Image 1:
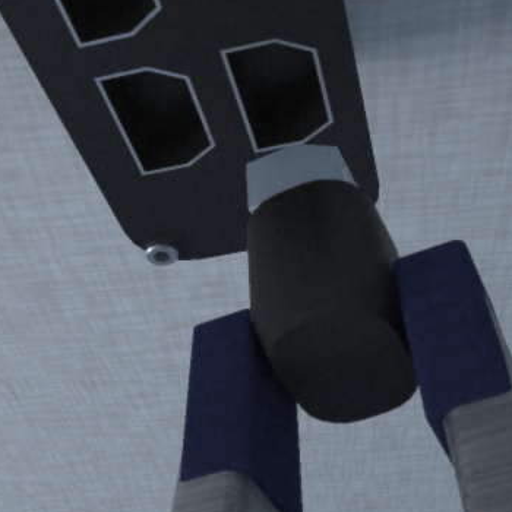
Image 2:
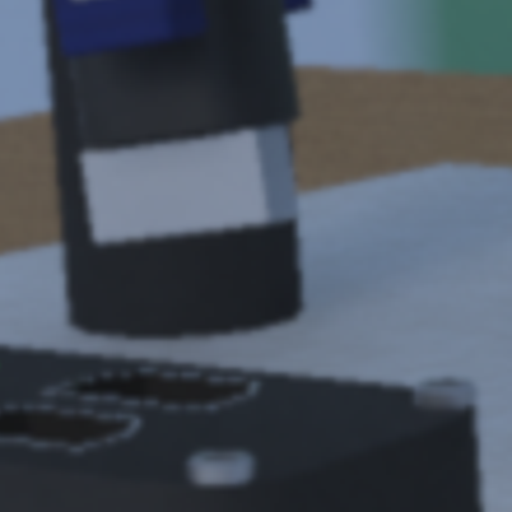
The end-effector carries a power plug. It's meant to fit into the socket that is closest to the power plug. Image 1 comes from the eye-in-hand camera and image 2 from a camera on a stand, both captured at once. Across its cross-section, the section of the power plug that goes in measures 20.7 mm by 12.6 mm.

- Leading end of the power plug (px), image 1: [315, 197]
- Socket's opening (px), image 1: [281, 95]
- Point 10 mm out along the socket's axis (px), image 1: [285, 138]
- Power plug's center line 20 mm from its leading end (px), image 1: [333, 300]
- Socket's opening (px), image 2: [161, 388]
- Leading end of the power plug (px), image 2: [207, 228]
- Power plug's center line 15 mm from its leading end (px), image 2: [186, 91]
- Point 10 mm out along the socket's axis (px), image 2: [154, 299]
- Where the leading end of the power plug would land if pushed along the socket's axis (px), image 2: [218, 388]
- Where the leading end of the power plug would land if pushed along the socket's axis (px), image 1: [305, 117]
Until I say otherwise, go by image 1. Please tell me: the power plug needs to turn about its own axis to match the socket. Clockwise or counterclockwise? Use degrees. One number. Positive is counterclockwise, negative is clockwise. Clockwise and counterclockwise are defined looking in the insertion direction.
-12
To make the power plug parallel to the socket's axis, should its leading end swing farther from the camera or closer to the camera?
Closer
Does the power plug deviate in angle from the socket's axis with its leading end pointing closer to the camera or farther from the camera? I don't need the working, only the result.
Farther
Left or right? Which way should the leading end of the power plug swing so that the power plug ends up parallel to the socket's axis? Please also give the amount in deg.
2° right
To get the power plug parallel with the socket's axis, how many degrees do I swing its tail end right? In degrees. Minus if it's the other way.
-2
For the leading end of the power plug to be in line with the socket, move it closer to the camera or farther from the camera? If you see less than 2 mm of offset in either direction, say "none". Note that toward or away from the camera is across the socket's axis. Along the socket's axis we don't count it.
Closer
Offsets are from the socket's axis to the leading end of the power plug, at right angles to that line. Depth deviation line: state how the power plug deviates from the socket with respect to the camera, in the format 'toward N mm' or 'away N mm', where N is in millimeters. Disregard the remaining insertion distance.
away 5.3 mm
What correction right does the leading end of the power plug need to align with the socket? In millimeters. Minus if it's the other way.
-3.5
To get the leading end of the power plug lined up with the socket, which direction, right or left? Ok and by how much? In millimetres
3.5 mm left
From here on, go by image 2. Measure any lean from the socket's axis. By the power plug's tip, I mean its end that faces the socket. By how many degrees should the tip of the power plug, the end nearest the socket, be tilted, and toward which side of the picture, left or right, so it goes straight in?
5° to the left
